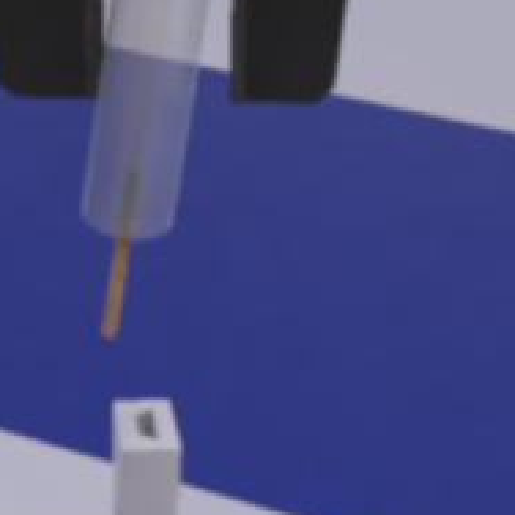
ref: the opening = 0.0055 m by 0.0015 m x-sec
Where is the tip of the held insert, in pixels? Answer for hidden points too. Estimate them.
(109, 328)
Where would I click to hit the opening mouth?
(146, 424)
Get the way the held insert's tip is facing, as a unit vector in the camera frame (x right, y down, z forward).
[-0.18, 0.92, 0.36]
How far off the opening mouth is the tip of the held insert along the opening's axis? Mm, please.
6.1 mm
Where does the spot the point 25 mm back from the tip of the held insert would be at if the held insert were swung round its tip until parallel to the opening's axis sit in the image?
(112, 13)
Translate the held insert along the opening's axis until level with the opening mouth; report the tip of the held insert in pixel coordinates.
(108, 396)
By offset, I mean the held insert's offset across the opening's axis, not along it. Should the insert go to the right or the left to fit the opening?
It should go to the right.
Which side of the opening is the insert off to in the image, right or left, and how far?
Left, 3.0 mm
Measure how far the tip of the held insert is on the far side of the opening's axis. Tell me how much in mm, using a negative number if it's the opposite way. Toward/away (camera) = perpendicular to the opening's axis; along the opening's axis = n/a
4.9
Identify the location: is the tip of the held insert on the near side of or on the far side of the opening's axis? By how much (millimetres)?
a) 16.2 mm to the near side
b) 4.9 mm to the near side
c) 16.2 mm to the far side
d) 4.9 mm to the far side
d
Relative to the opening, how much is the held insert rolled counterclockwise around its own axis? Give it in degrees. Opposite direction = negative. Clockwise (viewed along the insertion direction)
-9
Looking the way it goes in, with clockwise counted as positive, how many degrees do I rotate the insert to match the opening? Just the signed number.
-9
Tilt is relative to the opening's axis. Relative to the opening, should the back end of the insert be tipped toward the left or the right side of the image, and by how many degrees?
Toward the left side, 8 degrees
